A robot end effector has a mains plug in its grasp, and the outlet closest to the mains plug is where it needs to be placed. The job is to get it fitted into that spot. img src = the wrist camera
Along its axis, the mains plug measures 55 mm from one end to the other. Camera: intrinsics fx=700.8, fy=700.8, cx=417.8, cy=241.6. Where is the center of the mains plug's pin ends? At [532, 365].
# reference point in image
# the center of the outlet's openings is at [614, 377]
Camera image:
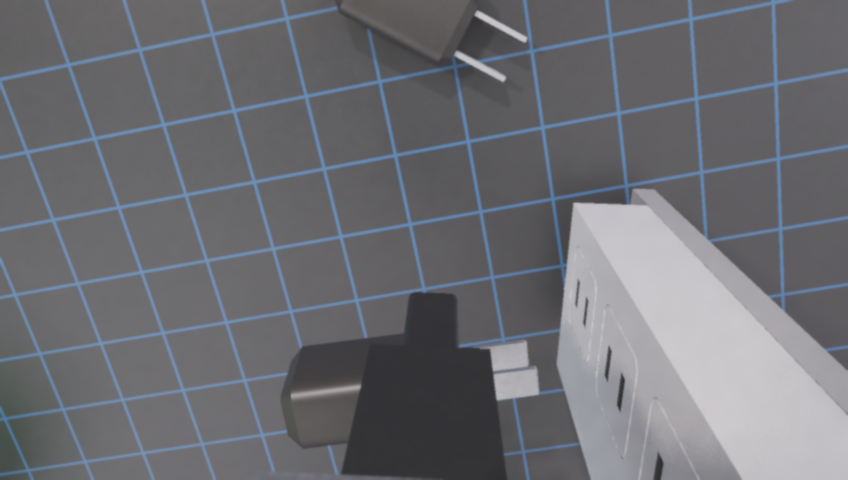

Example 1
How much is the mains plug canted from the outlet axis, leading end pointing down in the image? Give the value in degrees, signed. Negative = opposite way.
-10
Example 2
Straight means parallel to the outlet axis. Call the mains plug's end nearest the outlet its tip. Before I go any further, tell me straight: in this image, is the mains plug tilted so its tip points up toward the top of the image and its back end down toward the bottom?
Yes
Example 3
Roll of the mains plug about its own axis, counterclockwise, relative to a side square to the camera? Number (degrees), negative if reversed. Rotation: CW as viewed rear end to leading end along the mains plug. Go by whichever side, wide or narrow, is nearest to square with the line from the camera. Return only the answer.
-29
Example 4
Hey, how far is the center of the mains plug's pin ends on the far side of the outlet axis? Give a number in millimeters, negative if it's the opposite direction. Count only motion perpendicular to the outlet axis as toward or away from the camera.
-1.0
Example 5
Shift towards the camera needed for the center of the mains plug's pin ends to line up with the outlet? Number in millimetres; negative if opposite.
-1.0
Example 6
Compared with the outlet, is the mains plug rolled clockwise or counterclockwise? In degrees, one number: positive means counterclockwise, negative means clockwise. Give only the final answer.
1
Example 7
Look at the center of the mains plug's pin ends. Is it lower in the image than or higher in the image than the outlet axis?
higher
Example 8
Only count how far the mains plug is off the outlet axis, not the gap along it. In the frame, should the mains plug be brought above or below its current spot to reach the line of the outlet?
Below
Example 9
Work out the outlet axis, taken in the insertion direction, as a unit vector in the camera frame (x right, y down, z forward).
[1.00, 0.04, -0.03]
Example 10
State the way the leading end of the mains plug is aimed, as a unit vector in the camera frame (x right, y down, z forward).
[0.99, -0.13, -0.01]
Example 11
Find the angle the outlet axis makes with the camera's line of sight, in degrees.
76
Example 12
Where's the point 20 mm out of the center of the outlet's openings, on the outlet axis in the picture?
[525, 373]
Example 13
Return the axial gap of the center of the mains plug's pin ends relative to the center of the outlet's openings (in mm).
18.5
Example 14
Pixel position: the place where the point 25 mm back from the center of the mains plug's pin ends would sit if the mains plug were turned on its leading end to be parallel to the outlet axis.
[421, 361]
